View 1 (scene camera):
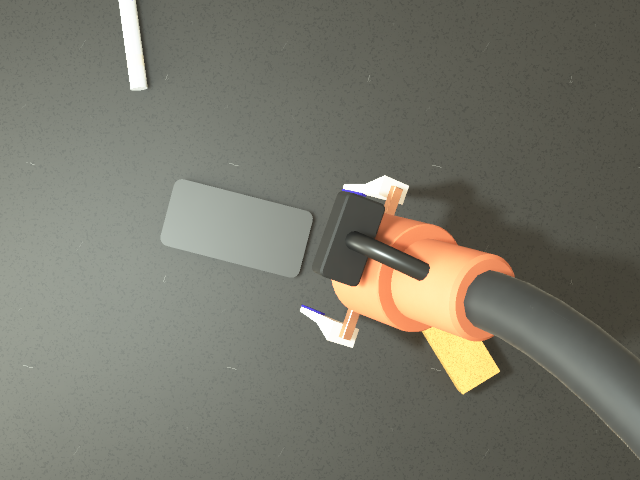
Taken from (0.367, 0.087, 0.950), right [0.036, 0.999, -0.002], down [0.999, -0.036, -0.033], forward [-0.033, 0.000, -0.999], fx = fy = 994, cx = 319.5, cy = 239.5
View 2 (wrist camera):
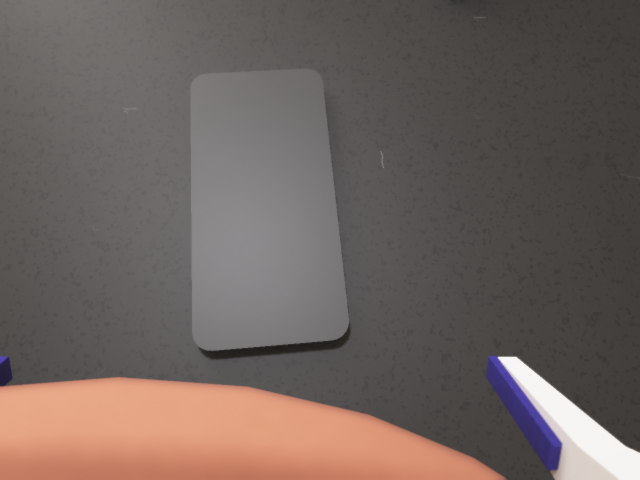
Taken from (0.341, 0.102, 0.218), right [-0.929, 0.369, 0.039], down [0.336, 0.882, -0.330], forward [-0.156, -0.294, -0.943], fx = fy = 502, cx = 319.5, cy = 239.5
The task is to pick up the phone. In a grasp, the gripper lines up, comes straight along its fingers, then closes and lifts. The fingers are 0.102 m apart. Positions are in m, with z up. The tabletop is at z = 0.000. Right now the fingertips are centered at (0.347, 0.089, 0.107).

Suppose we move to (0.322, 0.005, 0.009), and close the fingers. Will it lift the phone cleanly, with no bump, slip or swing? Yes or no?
No

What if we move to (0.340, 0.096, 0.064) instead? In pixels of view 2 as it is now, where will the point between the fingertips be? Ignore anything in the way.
(293, 392)

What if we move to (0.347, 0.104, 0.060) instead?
(283, 428)

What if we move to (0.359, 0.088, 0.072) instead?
(219, 390)

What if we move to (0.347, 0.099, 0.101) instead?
(269, 410)

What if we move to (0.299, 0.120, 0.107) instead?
(513, 417)

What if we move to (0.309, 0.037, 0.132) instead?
(329, 50)

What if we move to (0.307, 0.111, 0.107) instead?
(461, 392)

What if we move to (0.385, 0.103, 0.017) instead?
(185, 466)
